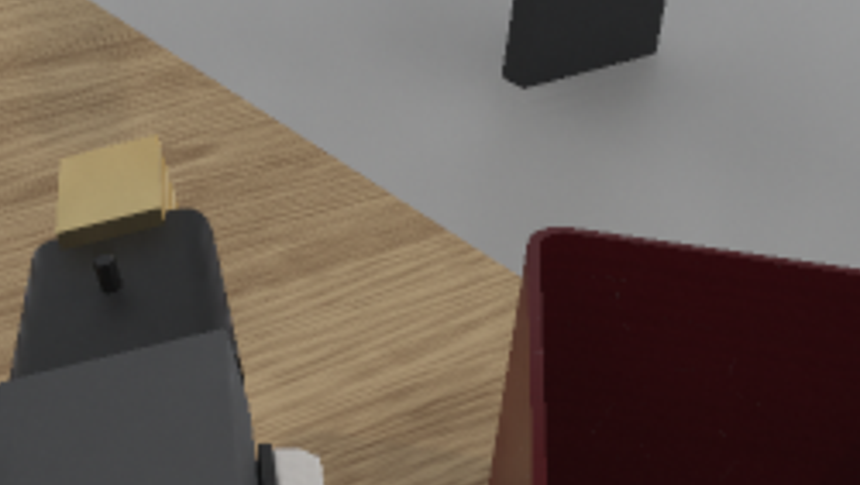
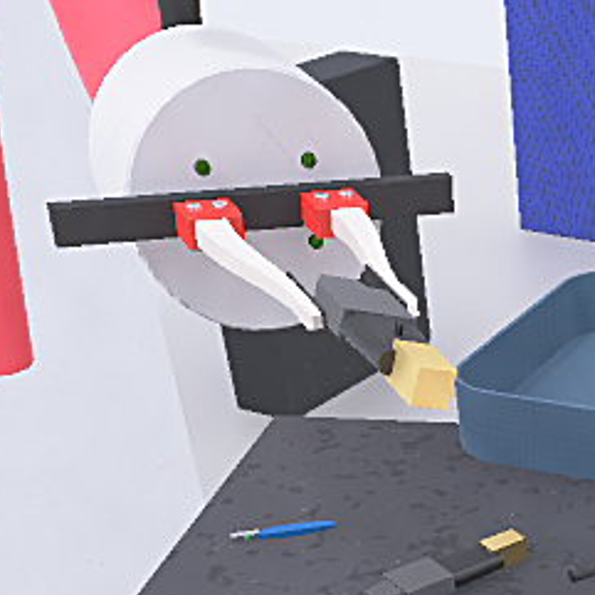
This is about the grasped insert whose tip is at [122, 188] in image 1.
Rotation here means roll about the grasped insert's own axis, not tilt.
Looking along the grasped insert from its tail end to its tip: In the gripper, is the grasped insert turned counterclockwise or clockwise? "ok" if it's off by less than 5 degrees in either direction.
Counterclockwise
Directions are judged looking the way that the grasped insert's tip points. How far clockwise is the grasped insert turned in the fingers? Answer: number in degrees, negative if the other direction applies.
-15.4
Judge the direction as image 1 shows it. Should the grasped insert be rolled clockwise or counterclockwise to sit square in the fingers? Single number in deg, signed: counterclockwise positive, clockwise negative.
-15.4
